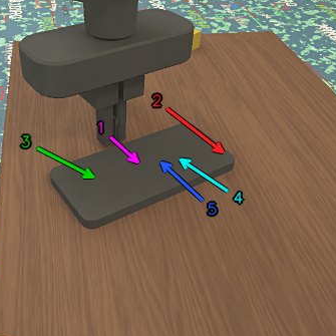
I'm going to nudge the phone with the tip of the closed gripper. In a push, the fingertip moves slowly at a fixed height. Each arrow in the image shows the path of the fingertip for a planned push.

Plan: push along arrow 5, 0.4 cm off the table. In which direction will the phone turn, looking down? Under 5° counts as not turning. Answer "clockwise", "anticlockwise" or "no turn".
anticlockwise
